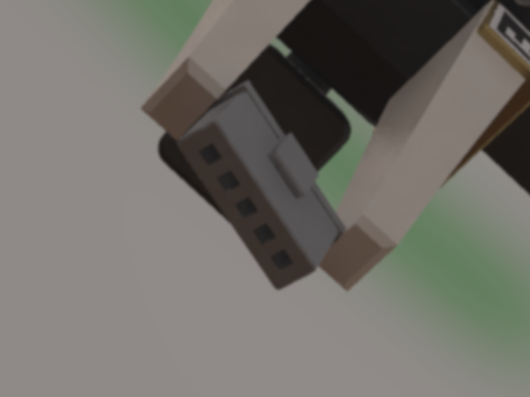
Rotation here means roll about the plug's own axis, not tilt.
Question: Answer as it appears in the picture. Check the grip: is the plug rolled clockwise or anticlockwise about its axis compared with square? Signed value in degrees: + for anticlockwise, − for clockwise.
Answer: -15
